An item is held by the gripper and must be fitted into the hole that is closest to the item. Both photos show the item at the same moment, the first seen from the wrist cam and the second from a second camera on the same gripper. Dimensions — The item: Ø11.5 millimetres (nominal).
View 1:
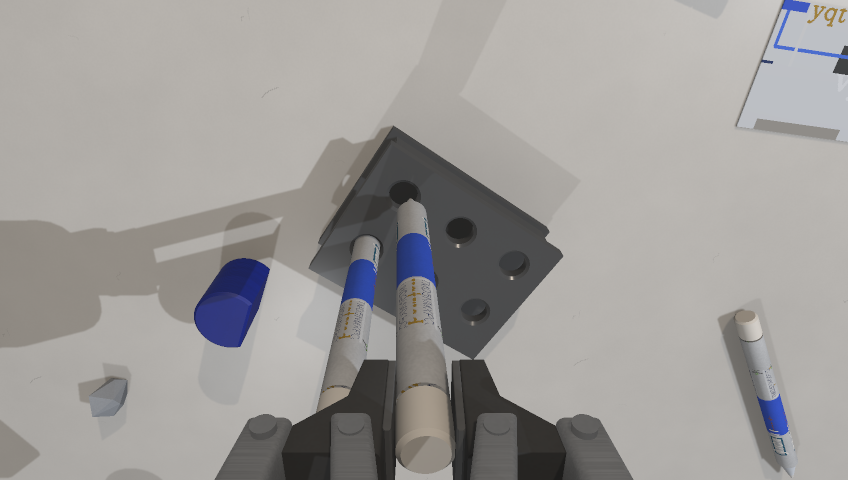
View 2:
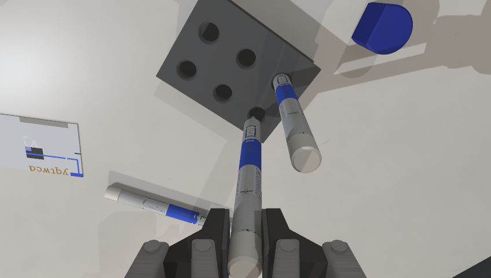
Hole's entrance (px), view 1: (403, 196)
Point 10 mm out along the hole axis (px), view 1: (402, 205)
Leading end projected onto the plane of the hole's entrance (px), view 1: (410, 197)
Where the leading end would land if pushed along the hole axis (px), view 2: (253, 115)
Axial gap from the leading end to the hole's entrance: 0.003 m

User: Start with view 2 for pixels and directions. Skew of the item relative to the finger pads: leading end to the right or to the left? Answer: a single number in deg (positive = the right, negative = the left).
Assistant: 2.5
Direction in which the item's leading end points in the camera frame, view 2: [0.04, -0.43, 0.90]

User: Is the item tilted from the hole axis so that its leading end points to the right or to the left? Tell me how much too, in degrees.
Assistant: 1.4° right
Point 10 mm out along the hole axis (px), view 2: (257, 120)
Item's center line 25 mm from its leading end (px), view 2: (252, 131)
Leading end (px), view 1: (410, 199)
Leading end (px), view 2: (253, 116)
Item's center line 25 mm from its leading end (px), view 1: (412, 223)
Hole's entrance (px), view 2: (257, 115)
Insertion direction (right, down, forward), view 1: [-0.02, -0.42, 0.91]

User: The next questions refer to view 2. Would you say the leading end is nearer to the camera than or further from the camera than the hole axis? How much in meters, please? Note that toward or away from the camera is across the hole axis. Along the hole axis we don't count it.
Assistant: 0.000 m
